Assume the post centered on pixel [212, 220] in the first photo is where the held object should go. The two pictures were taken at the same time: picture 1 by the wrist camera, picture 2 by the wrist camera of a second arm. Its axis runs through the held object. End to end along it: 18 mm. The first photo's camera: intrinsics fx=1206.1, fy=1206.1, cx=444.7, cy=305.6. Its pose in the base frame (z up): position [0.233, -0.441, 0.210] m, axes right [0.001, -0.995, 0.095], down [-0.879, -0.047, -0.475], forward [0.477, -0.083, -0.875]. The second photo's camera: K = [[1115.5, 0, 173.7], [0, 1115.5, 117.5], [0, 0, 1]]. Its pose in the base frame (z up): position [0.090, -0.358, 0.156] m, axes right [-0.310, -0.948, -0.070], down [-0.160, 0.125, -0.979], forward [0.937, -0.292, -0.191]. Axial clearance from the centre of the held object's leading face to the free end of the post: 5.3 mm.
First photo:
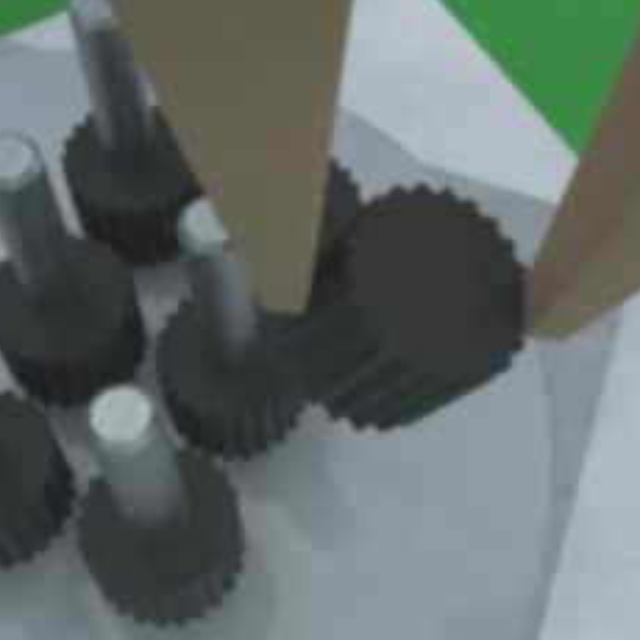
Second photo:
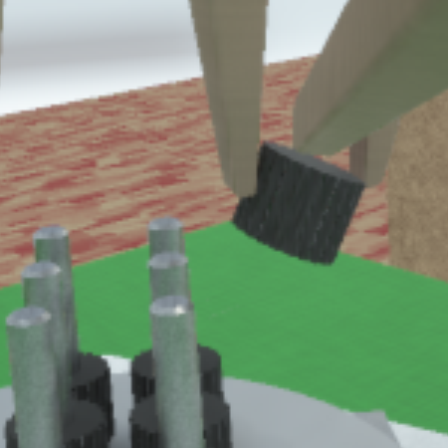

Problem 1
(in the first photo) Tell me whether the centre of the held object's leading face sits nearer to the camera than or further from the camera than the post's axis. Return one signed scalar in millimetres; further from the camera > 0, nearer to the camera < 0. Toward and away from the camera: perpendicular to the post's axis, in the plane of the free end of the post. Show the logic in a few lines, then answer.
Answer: The first photo: lower end at (365, 337), post at (212, 220)
The second photo: lower end at (282, 241), post at (167, 256)
Let g be the gap along the axis, d the offset away from the first photo's camera, and s the offset to the right in the first photo
s ≈ 17.7 mm
In the first photo it looks -15.6 mm out along the axis: 0.54 g + 0.84 d - 0.09 s = -15.6
In the second photo it looks 1.3 mm out along the axis: 0.95 g + 0.29 d + 0.12 s = 1.3
Solving: g = 5.3 mm, d = -20.1 mm
=> -20.1

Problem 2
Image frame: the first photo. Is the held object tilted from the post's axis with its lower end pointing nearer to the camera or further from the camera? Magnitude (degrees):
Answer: Further, 7°

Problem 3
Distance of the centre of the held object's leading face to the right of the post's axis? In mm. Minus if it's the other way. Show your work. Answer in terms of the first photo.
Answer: Lower end at (365, 337), post at (212, 220)
Gap along the axis ≈ 5.3 mm
Pushed straight on, it lands at (363, 357)
Its miss has a component of 144.8 px to the right
Scale that way ≈ 8.2 px/mm
Offset = 144.8 / 8.2 = 17.7 mm
=> +17.7

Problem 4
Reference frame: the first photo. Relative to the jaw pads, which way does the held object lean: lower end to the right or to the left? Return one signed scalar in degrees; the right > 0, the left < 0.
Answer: -21

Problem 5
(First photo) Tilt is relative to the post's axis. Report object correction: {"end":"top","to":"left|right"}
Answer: {"end":"top","to":"left"}

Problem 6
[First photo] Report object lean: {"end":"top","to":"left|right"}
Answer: {"end":"top","to":"right"}
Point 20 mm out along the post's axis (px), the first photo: (199, 123)
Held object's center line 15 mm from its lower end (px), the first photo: (429, 292)
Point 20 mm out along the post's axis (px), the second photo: (161, 168)
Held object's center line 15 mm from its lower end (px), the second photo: (309, 175)
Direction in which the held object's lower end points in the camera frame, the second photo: [-0.36, 0.92, 0.12]
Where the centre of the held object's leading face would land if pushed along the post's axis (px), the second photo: (283, 266)

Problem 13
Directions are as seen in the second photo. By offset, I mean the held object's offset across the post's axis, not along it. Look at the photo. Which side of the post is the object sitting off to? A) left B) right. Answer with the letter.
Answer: B

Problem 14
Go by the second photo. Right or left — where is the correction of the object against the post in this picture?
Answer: Left
